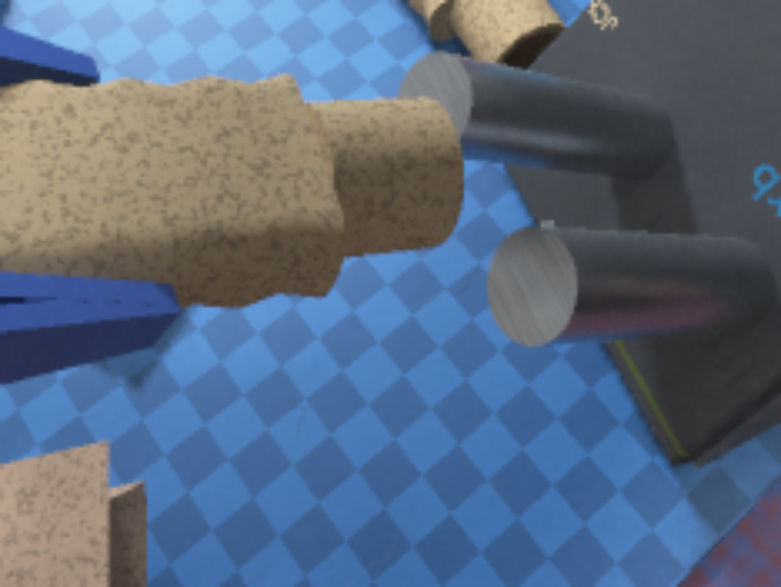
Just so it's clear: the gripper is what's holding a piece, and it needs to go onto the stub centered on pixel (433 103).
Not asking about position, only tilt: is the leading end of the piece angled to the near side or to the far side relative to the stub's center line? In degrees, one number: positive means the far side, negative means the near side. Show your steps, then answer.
If it were straight, the piece would be seen about 44° from end-on
It's seen about 62° from end-on
Its rear end leans 62 - 44 = 18° to the far side, so its leading end points to the near side
Answer: -18
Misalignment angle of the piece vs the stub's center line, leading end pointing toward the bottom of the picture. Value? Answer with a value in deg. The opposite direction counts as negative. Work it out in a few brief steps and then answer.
Leading end at [428, 171]
50 mm back along its center line: [92, 197]
If it were straight, that would be at [147, 143]
The difference has a component of 67.3 px toward the bottom of the picture
At about 8.04 px/mm, that's 67.3 / 8.04 = 8.4 mm
Its rear end leans asin(8.4 / 50) = 10° that way, so its leading end points toward the top of the picture
Answer: -10
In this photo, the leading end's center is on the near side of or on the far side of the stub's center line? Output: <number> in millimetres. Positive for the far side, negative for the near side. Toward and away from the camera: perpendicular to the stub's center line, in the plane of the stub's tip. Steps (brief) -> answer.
Leading end at [428, 171], stub at [433, 103]
Gap along the axis ≈ 12.3 mm
Pushed straight on, it lands at [480, 177]
Its miss has a component of 57.5 px to the near side
Scale that way ≈ 4.39 px/mm
Offset = 57.5 / 4.39 = 13.1 mm
Answer: -13.1
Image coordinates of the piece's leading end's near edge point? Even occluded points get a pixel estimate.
[465, 182]
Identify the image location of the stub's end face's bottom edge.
[425, 155]
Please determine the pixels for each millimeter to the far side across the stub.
4.2
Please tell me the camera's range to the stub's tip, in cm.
20.2 cm
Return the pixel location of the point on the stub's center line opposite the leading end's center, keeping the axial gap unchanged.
[381, 94]
